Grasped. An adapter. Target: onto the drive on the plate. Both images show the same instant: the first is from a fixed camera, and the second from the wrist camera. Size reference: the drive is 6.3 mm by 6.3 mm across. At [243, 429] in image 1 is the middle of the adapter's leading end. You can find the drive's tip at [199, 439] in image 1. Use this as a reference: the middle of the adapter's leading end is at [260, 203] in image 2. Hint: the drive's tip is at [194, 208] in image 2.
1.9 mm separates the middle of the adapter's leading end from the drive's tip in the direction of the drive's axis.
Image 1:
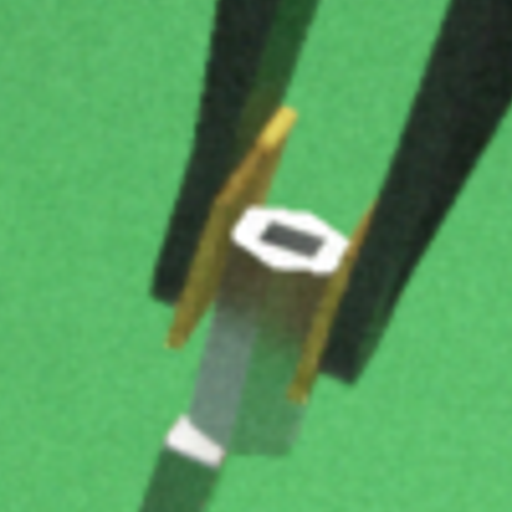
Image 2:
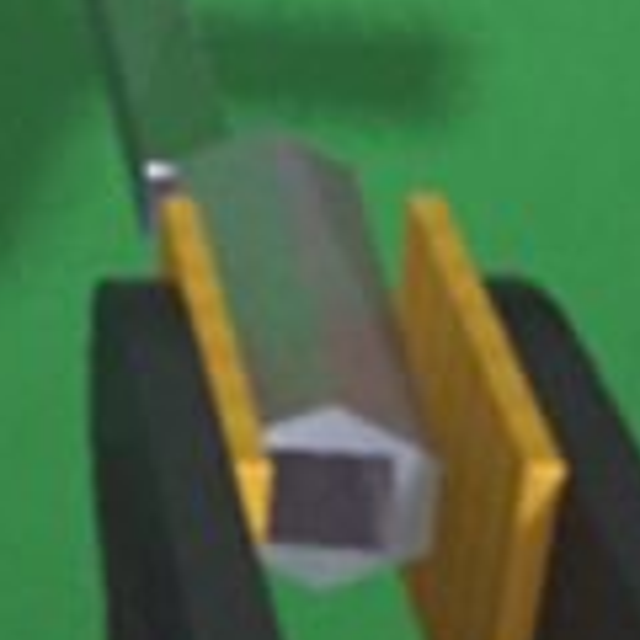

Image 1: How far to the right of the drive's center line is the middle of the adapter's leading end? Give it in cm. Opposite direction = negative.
0.4
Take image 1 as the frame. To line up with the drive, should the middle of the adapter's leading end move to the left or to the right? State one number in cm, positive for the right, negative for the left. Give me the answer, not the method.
-0.4
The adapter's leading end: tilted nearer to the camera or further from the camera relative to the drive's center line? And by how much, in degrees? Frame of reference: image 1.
3.2° nearer
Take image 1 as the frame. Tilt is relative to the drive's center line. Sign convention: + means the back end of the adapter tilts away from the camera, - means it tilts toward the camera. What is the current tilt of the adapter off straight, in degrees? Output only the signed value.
+3.2
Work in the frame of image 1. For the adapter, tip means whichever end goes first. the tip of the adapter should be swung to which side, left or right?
left
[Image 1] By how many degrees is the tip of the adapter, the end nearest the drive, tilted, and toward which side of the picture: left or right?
4.8° to the right
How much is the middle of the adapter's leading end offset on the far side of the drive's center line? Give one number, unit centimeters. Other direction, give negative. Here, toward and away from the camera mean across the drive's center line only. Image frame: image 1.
0.2
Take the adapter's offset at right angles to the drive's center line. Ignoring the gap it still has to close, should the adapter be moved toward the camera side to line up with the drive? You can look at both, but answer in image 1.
Yes
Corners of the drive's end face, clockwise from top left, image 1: [181, 413], [236, 437], [218, 465], [162, 441]
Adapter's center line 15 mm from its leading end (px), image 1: [274, 305]
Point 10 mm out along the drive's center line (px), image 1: [227, 362]
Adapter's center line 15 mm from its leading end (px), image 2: [299, 384]
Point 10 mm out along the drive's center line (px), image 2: [228, 327]
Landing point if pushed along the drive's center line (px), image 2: [252, 181]
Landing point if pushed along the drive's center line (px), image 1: [237, 444]
